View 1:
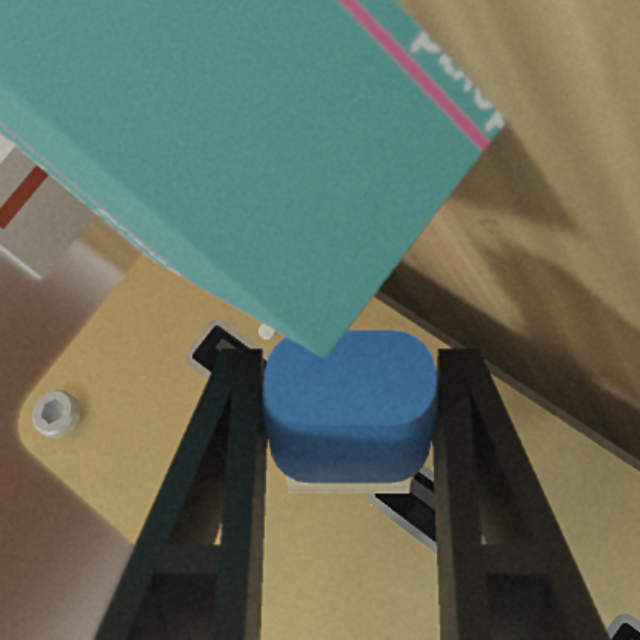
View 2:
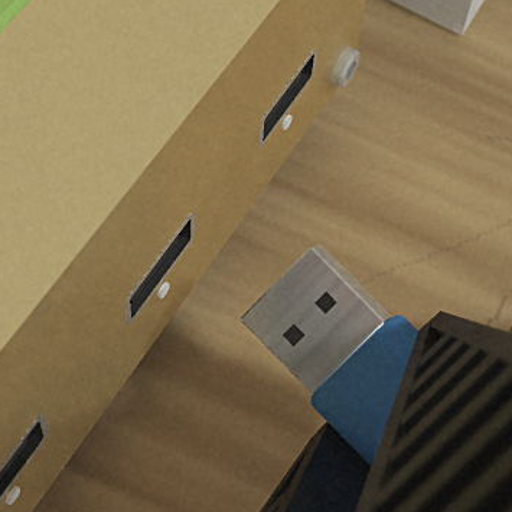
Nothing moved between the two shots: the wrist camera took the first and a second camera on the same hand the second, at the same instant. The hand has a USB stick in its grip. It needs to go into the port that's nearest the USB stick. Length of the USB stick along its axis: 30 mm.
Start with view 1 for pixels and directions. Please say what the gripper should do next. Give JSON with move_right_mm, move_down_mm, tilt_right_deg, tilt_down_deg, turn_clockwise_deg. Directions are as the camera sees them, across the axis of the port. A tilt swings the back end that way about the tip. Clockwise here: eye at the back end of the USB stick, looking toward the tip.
{"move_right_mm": 4.9, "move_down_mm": 0.9, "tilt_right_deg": -18, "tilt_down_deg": -2, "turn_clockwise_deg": 39}
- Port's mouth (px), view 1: [430, 508]
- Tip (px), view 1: [349, 471]
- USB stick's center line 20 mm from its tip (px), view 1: [350, 413]
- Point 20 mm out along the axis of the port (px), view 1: [376, 455]
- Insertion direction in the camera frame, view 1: [0.31, 0.43, 0.85]
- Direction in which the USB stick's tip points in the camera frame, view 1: [0.00, 0.42, 0.91]
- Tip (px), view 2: [280, 281]
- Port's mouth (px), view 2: [161, 267]
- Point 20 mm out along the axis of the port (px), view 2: [315, 349]
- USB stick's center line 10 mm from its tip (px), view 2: [341, 343]
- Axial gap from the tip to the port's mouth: 12.8 mm
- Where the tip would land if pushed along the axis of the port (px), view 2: [181, 229]
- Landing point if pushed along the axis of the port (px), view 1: [385, 504]
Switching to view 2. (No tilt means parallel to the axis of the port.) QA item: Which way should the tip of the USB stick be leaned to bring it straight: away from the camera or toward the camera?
The tip should be leaned 2° away from the camera.
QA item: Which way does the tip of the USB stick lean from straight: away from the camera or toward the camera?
The tip leans 2° toward the camera.
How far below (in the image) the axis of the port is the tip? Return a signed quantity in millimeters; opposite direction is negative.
-5.0
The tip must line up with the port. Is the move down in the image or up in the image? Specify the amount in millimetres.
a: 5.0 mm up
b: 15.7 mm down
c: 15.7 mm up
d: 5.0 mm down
d
